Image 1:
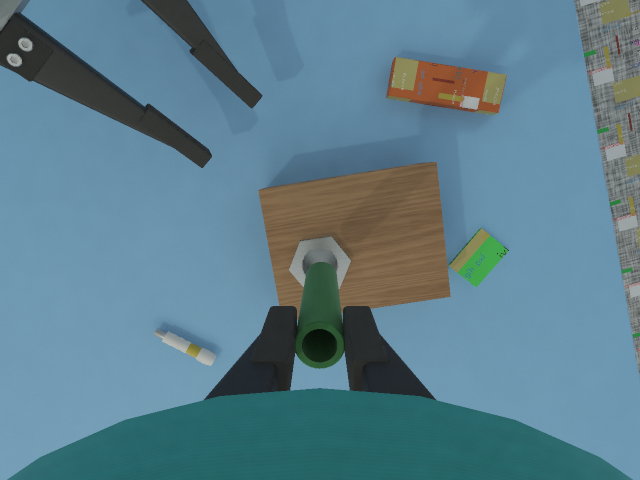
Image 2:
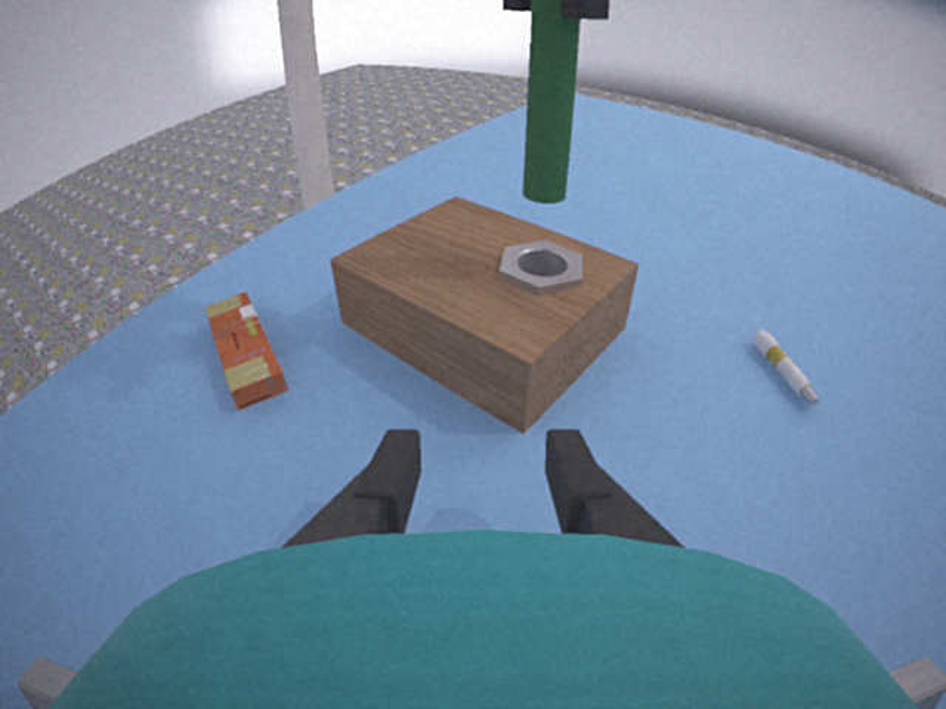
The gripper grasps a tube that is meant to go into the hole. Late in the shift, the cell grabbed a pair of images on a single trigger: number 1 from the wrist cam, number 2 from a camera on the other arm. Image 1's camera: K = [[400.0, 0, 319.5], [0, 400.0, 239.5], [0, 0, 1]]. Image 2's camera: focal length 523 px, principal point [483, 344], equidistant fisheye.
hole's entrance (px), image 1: [319, 265]
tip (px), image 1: [321, 277]
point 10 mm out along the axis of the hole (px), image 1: [319, 269]
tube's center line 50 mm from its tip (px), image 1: [320, 312]
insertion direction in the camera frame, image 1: [0.00, -0.18, 0.98]
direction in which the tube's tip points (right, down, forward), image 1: [0.01, -0.18, 0.98]
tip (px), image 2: [544, 194]
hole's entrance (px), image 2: [542, 262]
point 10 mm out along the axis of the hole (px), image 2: [544, 239]
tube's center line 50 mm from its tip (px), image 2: [553, 56]
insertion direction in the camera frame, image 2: [-0.01, 0.76, 0.64]
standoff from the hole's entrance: 28.3 mm
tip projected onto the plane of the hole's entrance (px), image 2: [539, 261]
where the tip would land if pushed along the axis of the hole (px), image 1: [321, 263]

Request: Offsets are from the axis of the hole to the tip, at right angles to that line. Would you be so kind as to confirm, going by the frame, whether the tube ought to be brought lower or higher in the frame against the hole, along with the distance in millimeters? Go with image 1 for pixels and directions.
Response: Lower, 1.0 mm

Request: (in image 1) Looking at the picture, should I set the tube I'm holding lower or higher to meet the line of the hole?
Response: lower

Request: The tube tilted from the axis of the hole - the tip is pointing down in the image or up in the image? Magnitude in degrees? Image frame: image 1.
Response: 0°

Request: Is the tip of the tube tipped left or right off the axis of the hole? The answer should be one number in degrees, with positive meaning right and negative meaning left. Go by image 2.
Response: 0
